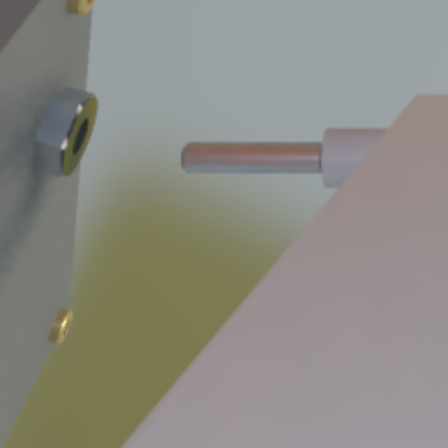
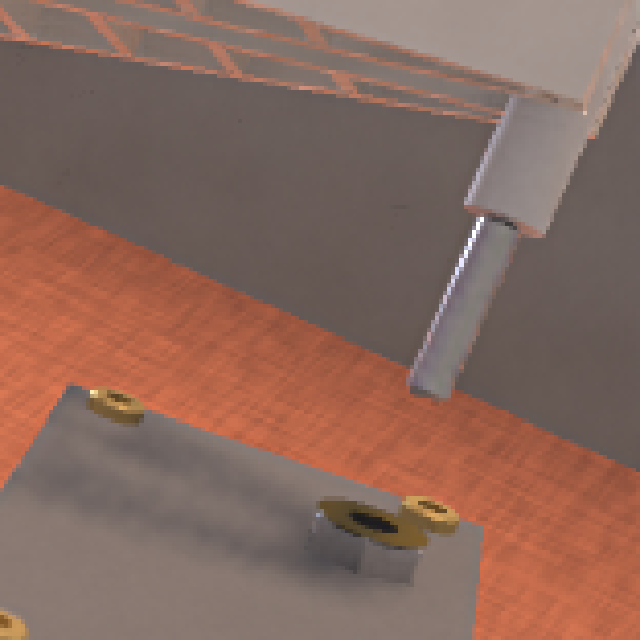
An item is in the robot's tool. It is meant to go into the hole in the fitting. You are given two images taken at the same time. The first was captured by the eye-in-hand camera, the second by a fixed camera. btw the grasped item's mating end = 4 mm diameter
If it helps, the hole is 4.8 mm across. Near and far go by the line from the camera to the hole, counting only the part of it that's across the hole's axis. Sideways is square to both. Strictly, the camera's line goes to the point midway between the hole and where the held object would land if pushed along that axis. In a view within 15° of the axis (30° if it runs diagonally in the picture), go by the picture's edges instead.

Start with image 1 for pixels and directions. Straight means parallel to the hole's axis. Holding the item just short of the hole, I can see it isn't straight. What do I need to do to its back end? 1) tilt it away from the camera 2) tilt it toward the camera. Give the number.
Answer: 1
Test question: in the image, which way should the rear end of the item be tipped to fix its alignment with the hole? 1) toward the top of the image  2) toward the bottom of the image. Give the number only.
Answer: 2
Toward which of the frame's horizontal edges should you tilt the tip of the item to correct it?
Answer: Toward the top edge
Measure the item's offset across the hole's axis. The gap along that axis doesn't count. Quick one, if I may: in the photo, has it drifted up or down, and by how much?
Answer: Up, 1 mm
